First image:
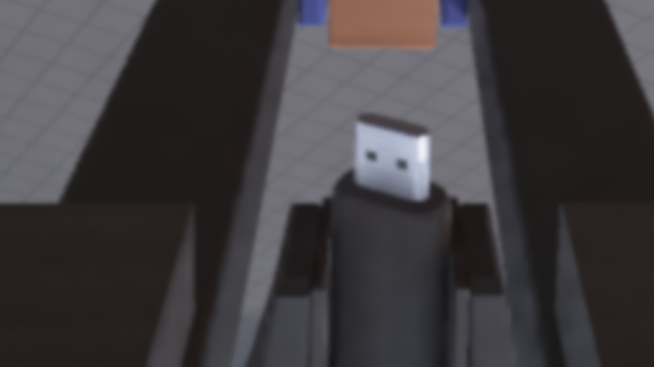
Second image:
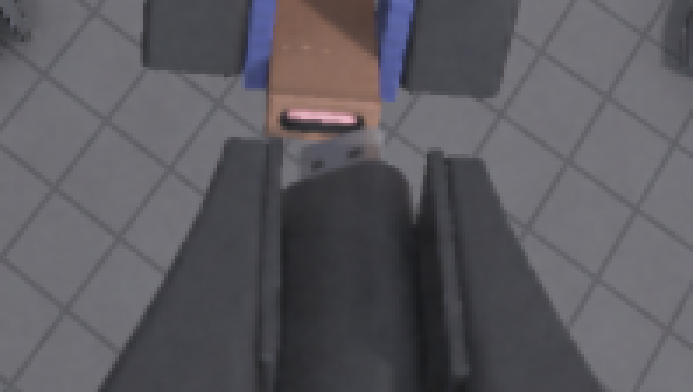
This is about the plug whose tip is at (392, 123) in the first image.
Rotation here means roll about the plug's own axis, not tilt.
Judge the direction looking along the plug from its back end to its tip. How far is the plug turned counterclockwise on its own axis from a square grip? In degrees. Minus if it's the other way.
28
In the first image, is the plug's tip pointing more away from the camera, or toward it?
toward
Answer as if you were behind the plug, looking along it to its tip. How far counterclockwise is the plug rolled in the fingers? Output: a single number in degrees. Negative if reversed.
28
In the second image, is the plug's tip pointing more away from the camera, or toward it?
away
